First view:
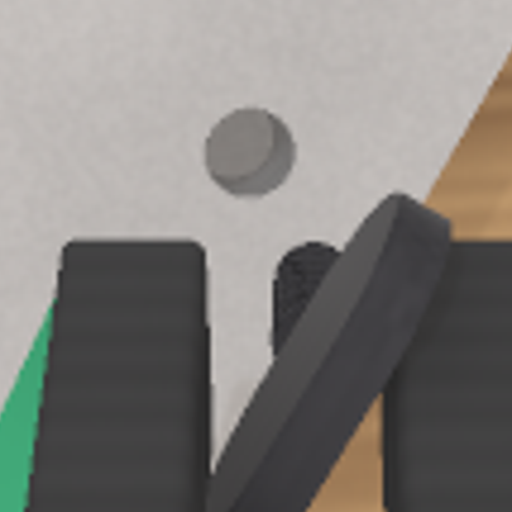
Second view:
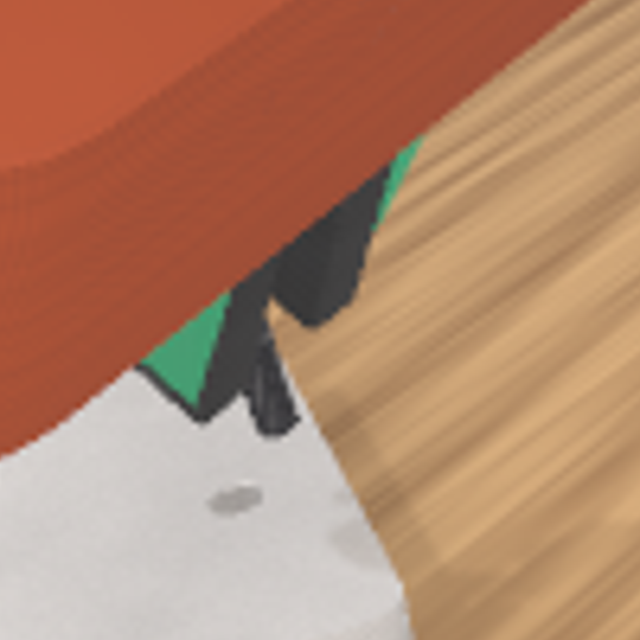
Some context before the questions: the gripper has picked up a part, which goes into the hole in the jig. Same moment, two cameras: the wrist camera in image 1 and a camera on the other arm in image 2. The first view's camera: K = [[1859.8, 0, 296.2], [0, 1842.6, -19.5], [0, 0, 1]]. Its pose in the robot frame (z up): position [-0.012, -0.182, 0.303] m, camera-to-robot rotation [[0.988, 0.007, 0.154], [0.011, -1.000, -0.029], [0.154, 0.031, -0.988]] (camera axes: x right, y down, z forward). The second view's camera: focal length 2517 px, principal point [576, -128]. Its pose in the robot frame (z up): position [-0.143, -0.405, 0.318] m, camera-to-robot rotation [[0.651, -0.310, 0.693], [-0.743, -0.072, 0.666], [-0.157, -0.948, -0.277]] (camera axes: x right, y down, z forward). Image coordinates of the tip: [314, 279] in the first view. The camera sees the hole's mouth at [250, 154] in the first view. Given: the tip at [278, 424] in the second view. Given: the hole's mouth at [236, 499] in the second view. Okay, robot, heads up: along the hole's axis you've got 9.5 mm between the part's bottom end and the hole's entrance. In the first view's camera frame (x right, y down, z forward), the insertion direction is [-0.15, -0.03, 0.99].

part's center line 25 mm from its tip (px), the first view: [318, 404]
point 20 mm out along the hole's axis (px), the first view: [297, 197]
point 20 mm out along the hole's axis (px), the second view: [200, 337]
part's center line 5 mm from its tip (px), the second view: [266, 388]
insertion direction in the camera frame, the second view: [0.16, 0.95, 0.28]
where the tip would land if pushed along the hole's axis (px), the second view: [294, 501]
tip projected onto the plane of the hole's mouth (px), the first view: [290, 252]
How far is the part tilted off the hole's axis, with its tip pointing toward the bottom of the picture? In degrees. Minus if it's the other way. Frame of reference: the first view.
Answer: -2.9
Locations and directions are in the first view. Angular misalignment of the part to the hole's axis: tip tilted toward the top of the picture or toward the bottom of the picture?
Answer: up
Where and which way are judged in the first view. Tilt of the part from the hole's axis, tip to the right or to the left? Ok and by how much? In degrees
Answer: right, 8.9 degrees
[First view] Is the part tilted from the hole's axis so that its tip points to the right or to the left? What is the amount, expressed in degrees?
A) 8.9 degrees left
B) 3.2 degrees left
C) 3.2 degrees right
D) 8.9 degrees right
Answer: D
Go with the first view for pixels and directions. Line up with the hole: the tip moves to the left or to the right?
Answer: left
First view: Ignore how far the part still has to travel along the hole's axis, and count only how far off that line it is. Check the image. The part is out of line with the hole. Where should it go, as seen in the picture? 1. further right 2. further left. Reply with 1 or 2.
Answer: 2
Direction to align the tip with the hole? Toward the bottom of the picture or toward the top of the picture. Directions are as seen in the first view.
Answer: up
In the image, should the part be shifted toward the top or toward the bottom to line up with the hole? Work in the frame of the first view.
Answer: Toward the top
